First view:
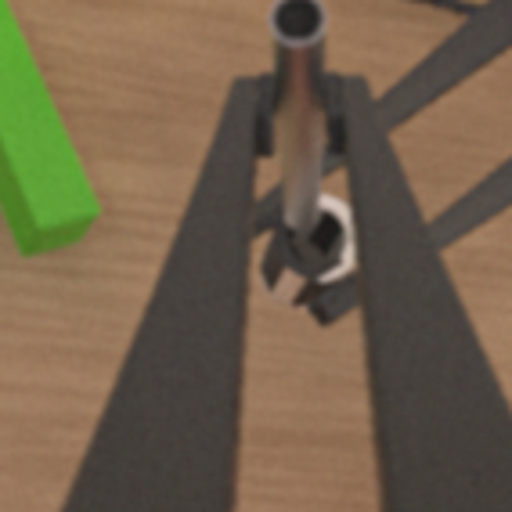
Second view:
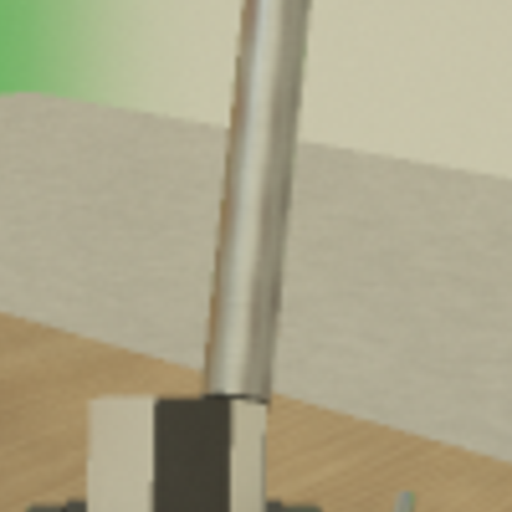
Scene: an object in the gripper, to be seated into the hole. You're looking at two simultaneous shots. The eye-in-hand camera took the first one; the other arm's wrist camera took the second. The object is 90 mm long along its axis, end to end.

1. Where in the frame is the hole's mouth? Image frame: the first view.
[317, 237]

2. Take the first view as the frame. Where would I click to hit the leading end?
[301, 213]

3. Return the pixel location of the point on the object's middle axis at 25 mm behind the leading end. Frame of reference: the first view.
[301, 176]

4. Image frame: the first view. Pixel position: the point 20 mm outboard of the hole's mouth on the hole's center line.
[332, 211]

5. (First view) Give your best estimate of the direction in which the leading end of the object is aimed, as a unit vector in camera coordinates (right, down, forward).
[0.00, 0.36, 0.93]

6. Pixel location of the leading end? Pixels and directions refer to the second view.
[235, 400]

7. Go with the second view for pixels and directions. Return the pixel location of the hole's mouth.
[178, 404]

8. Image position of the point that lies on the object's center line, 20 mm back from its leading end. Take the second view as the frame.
[258, 178]

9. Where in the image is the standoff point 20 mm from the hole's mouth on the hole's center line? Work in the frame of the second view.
[185, 177]

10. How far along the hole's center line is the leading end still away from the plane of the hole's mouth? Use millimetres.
0.5 mm

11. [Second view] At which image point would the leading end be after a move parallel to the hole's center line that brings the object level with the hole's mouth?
[235, 405]

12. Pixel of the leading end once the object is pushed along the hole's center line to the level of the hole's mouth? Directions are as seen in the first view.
[301, 214]

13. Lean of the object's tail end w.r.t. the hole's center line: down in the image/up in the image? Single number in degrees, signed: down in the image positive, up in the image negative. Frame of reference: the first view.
0

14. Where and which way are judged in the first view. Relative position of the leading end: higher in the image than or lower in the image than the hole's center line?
higher

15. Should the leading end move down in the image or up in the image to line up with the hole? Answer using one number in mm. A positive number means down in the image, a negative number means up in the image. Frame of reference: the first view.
4.0

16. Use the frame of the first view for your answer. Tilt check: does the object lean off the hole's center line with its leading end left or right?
right

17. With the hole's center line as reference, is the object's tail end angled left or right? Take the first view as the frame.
left

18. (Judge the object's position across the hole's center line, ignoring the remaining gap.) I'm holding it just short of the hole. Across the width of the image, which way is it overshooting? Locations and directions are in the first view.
To the left.

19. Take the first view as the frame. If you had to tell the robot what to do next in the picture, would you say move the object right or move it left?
I'd say move it right.

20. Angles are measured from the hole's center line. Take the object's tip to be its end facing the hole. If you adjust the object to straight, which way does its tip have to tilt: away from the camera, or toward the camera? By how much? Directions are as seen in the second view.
Away from the camera, 5 degrees

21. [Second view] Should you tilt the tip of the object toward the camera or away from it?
away

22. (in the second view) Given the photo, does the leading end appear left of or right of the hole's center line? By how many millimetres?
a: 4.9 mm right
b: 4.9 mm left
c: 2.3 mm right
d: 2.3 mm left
a
